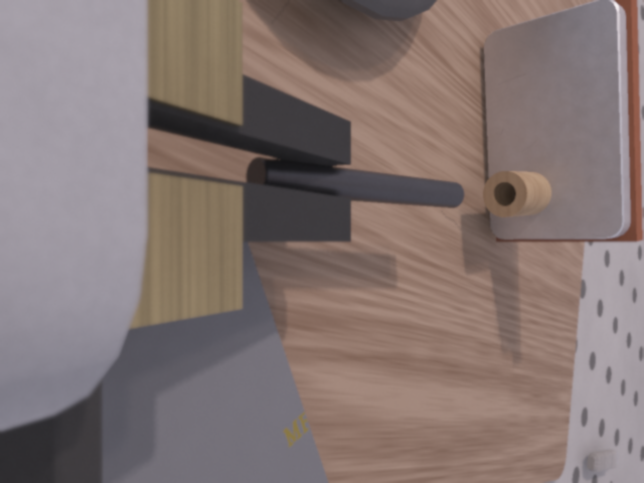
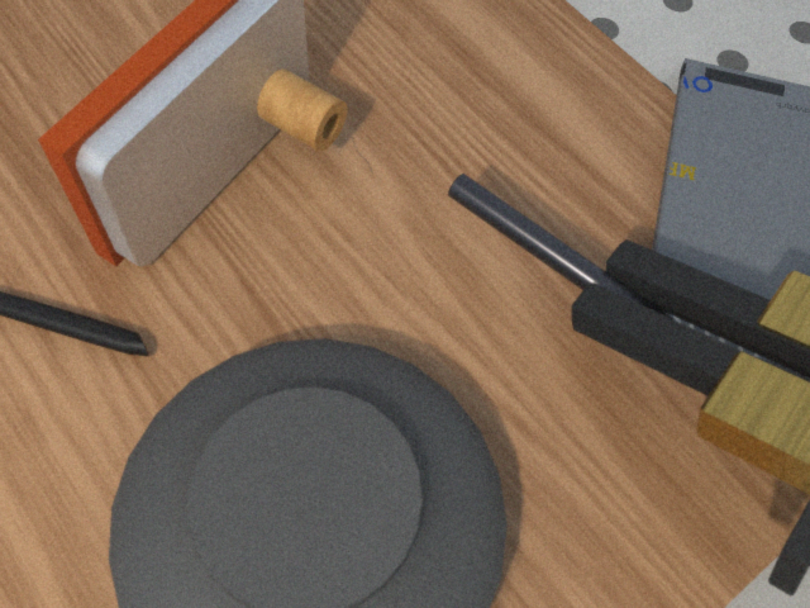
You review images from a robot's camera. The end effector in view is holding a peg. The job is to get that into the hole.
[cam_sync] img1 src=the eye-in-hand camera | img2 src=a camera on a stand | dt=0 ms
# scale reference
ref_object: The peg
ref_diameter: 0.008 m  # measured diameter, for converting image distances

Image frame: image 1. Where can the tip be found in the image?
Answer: (453, 195)

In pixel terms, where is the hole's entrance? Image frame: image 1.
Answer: (504, 194)

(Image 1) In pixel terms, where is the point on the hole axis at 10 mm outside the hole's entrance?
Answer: (491, 194)

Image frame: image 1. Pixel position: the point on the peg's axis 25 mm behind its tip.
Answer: (400, 189)

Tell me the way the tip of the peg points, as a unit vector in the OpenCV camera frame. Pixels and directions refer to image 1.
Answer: [0.74, 0.00, 0.67]

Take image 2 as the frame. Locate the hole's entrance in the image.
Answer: (331, 126)

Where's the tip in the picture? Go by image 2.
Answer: (455, 184)

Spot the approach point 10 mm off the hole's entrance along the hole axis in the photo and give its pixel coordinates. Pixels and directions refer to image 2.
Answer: (357, 141)

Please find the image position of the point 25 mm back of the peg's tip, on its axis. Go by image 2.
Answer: (524, 232)

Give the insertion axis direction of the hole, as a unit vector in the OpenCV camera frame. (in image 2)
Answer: [-0.83, -0.50, 0.23]

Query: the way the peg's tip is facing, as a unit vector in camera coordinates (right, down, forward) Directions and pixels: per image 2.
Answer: [-0.79, -0.58, 0.21]

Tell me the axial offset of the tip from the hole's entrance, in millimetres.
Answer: 45

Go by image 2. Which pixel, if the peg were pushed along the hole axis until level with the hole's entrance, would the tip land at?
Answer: (331, 114)

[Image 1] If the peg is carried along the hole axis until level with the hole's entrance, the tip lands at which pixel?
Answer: (518, 193)

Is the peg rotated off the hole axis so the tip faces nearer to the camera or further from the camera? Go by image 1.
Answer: Nearer

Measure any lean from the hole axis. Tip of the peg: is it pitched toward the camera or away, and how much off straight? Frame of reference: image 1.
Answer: Toward, 4°

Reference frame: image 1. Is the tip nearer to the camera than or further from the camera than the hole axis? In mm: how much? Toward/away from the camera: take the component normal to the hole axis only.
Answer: 5 mm nearer

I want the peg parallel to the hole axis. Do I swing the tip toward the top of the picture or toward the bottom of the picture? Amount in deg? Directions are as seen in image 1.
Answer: 4° up

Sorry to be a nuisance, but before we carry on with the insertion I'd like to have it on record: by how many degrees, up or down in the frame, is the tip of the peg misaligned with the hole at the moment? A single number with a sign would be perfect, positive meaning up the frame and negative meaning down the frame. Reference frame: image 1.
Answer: -4°
